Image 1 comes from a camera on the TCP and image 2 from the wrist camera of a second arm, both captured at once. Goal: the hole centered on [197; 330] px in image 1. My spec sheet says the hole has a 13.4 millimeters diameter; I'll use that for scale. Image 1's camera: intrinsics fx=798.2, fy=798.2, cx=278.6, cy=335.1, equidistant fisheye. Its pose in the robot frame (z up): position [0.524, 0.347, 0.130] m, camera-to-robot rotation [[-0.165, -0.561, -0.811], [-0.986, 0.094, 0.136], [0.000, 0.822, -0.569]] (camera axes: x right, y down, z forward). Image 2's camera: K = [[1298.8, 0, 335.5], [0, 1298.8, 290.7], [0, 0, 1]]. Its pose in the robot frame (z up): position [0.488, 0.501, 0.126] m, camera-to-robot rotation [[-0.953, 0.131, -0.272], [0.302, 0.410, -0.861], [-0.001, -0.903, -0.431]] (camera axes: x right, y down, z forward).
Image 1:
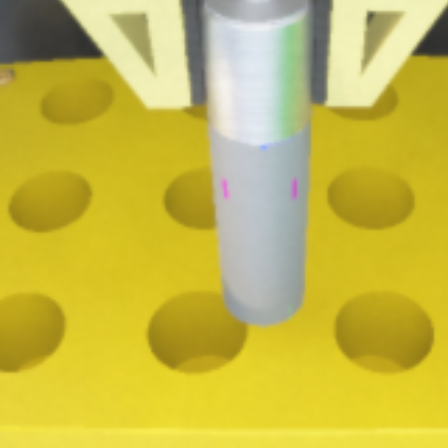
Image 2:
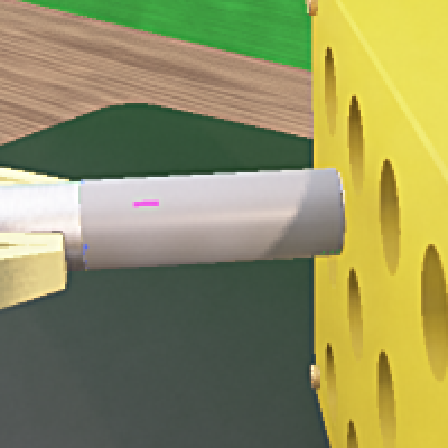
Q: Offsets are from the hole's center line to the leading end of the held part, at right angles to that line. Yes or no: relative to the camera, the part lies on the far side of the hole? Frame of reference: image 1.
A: Yes
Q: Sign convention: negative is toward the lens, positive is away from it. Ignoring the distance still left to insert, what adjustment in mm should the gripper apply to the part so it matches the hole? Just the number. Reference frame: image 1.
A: -2
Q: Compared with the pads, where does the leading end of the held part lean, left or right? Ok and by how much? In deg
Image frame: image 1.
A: 0.0°
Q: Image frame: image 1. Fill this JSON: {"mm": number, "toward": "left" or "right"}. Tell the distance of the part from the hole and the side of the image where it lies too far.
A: {"mm": 9, "toward": "right"}
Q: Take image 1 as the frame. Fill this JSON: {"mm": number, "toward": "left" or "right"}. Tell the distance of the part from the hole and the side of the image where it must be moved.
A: {"mm": 9, "toward": "left"}
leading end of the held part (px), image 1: (263, 294)
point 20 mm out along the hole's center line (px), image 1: (182, 228)
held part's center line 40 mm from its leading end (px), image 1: (257, 30)
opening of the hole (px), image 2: (389, 217)
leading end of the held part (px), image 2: (339, 211)
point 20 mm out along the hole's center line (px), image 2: (213, 226)
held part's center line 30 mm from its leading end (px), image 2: (86, 225)
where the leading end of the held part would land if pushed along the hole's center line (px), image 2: (376, 209)
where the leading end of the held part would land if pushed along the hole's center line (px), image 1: (264, 314)
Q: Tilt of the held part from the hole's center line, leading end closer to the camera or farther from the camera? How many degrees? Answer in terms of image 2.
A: 0.0°
